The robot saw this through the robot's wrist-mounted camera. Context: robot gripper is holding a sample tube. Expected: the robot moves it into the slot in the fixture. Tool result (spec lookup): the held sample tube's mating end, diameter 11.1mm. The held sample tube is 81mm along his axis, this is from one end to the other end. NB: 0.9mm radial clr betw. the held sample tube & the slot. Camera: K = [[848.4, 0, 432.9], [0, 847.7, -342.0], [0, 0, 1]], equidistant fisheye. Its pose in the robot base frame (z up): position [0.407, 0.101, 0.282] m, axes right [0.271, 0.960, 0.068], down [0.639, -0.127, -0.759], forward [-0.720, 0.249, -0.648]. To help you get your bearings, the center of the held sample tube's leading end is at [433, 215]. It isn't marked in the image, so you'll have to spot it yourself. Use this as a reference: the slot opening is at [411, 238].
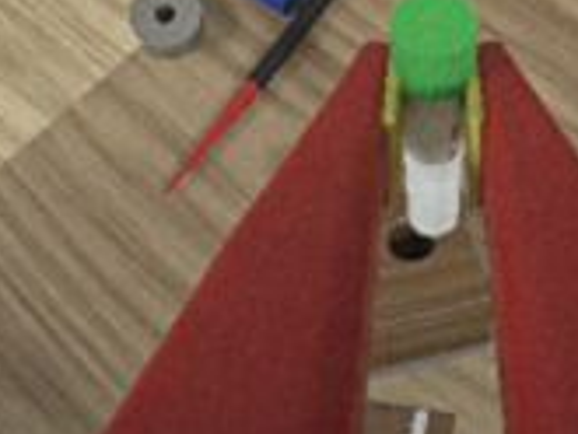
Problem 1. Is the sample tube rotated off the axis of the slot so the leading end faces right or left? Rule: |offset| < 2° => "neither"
neither

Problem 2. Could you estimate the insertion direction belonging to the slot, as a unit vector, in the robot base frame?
[0.30, 0.00, -0.95]

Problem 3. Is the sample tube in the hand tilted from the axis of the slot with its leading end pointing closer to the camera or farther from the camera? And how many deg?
farther, 6°

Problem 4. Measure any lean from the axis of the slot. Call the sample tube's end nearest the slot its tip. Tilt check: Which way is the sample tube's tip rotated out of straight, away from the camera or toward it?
The tip is rotated 6° away from the camera.

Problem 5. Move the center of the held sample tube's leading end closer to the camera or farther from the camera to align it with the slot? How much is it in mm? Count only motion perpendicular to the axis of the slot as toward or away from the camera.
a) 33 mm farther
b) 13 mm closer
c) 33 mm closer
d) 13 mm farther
d

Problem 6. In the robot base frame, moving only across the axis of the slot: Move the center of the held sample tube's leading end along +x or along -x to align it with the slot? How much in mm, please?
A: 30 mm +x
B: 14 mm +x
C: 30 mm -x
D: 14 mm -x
D

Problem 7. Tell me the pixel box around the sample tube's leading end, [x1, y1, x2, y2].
[411, 197, 455, 234]

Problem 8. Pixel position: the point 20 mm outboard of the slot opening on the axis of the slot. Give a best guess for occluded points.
[408, 205]

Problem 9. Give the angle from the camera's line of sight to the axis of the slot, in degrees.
27°

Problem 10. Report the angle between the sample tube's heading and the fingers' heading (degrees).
60°

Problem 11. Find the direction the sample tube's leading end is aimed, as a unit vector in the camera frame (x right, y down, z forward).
[0.00, 0.87, 0.50]

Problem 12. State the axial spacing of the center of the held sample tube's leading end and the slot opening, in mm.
38 mm

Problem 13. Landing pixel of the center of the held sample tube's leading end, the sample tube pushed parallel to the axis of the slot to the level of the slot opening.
[435, 280]
